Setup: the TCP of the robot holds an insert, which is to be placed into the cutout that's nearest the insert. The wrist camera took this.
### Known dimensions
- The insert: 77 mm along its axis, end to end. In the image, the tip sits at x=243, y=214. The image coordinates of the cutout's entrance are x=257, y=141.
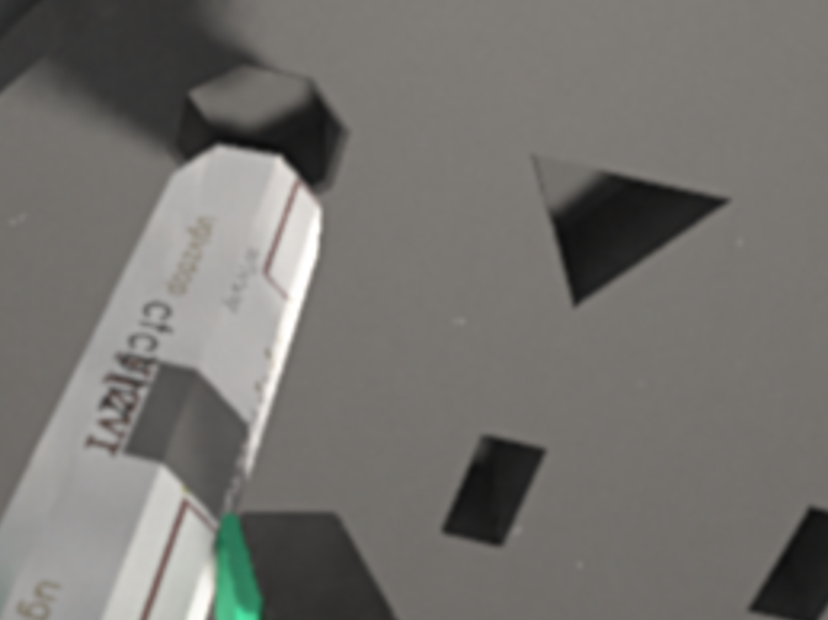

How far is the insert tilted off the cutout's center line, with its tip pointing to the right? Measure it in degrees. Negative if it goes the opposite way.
10.2

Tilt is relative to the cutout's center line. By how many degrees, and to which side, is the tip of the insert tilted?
10.2° to the right

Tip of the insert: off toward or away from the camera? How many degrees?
Away, 1.6°

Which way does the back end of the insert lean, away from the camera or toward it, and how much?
Toward the camera, 1.6 degrees.

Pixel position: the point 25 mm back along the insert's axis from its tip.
x=194, y=338

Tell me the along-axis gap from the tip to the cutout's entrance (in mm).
18.4

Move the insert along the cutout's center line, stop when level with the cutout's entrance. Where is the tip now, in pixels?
x=249, y=134
